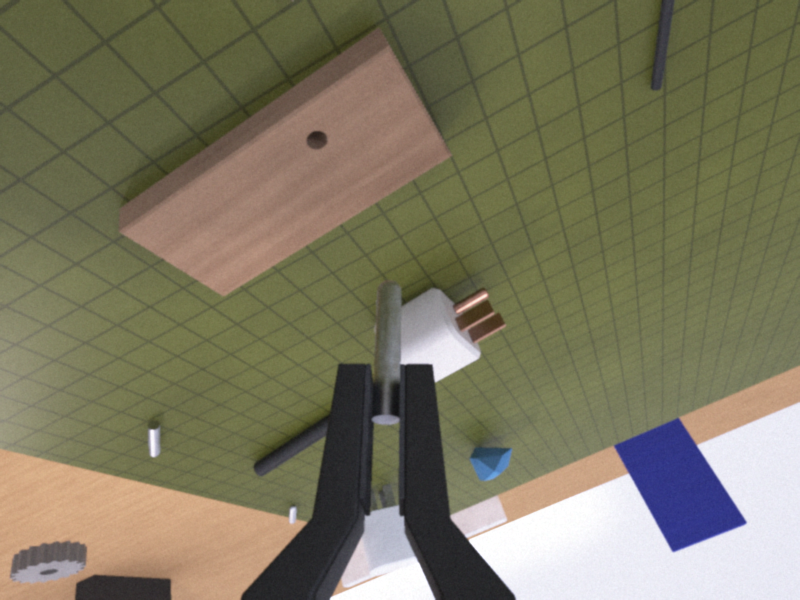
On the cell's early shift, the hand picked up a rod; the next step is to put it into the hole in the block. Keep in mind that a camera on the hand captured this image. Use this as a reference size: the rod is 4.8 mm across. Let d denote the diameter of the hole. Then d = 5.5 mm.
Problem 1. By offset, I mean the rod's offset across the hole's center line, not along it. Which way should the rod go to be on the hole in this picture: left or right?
left
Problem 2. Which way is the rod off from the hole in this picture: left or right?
right
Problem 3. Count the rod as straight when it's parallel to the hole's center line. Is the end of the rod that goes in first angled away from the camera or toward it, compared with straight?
toward
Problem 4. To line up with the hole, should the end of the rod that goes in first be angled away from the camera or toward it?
away
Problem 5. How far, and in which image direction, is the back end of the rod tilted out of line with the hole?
17° to the left
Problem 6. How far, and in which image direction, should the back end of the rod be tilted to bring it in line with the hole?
17° to the right
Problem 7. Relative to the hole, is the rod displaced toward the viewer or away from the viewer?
Toward the viewer
